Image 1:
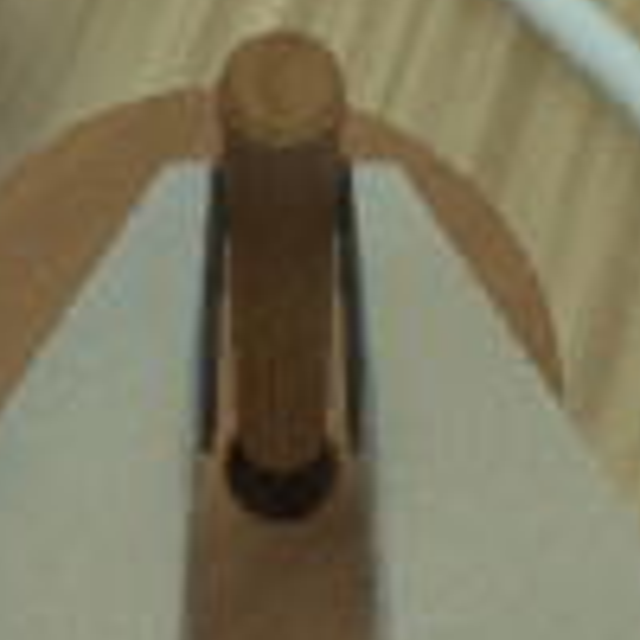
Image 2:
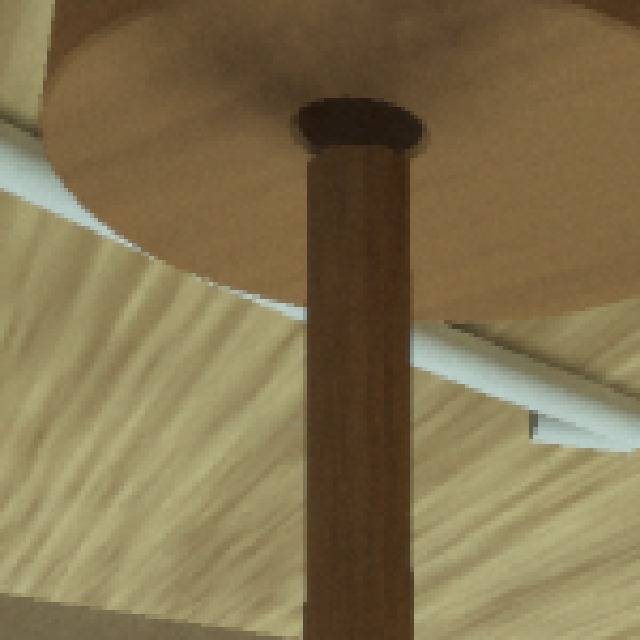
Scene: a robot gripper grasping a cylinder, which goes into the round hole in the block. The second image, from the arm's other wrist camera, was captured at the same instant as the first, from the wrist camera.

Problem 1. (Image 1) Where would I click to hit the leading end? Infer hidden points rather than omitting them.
[281, 430]
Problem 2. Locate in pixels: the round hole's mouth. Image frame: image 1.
[280, 466]
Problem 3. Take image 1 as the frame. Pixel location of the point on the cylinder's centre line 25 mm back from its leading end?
[281, 339]
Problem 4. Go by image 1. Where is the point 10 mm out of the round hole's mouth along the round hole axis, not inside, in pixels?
[290, 434]
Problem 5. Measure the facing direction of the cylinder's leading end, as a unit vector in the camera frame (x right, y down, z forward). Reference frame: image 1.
[0.00, 0.35, 0.94]
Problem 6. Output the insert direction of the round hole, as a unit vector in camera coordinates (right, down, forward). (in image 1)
[-0.09, 0.34, 0.94]
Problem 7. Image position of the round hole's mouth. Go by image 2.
[359, 133]
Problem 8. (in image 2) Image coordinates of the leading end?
[358, 158]
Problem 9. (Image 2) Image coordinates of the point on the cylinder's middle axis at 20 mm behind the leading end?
[358, 403]
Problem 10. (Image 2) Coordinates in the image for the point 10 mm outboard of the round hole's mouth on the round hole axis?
[348, 255]
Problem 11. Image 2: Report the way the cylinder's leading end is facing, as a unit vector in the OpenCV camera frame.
[0.00, -0.97, 0.23]
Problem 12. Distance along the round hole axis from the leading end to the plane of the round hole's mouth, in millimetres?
0 mm
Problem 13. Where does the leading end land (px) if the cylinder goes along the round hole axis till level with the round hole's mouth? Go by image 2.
[358, 153]
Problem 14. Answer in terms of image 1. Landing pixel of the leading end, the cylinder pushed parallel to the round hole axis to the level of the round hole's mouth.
[281, 431]
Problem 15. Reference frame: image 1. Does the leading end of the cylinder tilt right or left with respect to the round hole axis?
Right
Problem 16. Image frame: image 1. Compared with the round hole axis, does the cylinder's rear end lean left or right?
Left
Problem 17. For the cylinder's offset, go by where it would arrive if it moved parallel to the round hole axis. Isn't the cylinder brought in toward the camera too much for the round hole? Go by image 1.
No
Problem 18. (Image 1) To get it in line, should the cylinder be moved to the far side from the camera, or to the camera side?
To the camera side, 3 mm.
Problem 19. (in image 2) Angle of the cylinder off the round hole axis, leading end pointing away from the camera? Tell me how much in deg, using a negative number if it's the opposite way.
0
